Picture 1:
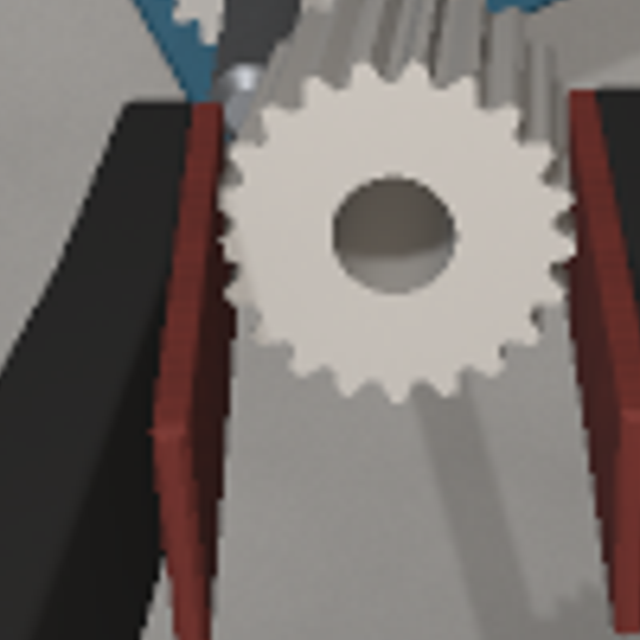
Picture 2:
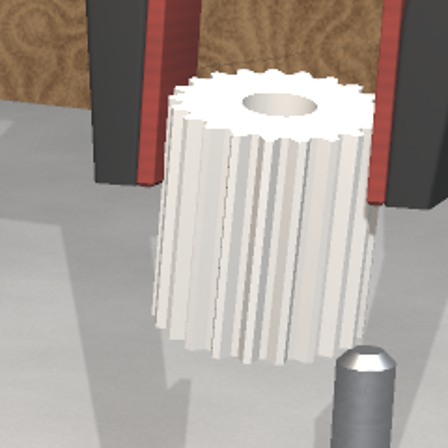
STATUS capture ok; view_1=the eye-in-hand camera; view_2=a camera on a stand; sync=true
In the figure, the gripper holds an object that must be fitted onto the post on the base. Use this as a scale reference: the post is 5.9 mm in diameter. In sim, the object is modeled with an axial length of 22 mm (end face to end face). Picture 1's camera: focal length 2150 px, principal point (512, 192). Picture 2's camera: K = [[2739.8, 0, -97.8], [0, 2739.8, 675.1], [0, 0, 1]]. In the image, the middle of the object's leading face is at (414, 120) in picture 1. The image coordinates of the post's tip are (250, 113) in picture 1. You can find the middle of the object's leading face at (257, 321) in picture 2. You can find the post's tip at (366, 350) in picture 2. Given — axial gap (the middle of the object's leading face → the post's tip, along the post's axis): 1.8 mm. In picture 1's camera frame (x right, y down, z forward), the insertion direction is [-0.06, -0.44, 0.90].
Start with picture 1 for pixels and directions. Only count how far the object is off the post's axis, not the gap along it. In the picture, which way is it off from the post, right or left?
right
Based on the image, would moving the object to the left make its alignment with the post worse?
No
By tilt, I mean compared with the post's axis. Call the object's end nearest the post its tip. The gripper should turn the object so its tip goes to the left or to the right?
So the tip goes to the left.
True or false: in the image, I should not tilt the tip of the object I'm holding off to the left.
False
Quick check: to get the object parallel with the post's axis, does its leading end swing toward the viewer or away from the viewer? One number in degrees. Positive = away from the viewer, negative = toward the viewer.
-6
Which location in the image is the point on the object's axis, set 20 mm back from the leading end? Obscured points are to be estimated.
(396, 221)
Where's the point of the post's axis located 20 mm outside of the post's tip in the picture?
(234, 247)
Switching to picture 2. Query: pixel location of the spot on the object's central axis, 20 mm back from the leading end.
(277, 128)
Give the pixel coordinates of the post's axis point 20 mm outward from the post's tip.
(380, 148)
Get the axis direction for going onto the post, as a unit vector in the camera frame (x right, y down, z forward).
[0.00, 0.92, 0.39]
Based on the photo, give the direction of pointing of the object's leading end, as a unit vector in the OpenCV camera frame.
[-0.03, 0.86, 0.51]
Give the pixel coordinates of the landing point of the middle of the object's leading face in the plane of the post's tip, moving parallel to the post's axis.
(256, 338)
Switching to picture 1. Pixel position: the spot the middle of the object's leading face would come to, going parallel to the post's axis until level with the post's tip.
(414, 110)
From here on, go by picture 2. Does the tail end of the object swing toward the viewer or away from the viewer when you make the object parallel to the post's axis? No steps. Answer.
away
